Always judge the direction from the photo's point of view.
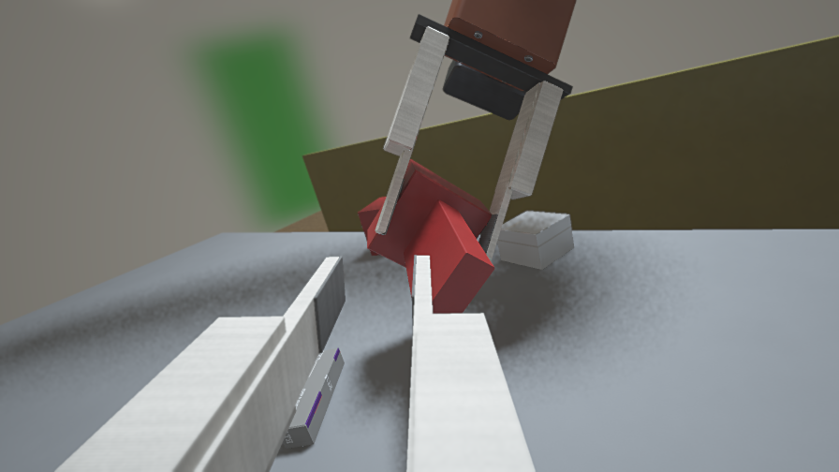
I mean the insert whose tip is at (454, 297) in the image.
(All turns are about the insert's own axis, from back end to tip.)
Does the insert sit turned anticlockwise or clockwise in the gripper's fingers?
Clockwise
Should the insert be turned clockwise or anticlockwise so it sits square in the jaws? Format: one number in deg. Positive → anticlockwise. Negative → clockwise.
10
